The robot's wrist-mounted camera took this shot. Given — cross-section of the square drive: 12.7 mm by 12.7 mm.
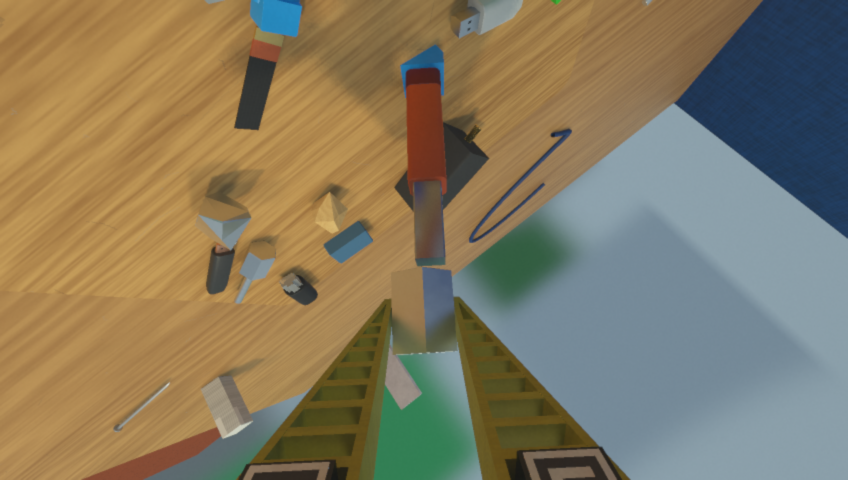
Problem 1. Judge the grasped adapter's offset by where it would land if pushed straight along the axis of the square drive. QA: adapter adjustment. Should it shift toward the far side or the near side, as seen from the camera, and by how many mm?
Near side, 5.6 mm
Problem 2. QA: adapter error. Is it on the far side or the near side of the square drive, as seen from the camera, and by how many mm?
Far side, 5.6 mm
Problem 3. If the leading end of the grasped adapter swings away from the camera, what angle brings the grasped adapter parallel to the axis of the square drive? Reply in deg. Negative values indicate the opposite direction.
0
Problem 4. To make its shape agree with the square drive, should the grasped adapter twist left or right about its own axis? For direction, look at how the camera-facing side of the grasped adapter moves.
left
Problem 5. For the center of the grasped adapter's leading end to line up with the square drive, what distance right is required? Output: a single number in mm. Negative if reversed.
4.6
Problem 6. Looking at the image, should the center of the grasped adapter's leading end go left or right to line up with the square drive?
right
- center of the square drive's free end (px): [430, 261]
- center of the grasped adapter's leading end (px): [420, 275]
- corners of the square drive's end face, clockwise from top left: [414, 258], [445, 256], [445, 265], [417, 266]
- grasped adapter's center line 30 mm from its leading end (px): [424, 346]
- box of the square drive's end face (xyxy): [414, 256, 445, 266]
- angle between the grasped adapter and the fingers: 54 deg
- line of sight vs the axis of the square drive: 74 deg
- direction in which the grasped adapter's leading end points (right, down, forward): [-0.06, -0.94, 0.33]
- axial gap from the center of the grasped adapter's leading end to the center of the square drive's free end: 4.3 mm
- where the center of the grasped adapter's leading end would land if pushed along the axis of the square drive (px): [420, 265]
